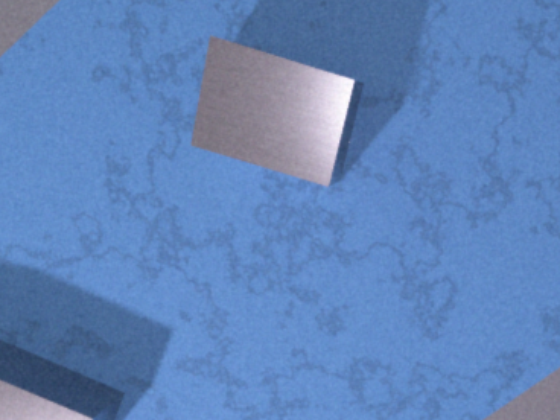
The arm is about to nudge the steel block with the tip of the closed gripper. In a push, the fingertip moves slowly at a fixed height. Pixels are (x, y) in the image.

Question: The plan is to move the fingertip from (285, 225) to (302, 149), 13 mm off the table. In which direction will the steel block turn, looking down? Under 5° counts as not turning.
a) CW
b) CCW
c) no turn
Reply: b

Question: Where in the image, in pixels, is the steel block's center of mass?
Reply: (279, 113)

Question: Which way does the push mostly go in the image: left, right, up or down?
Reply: up
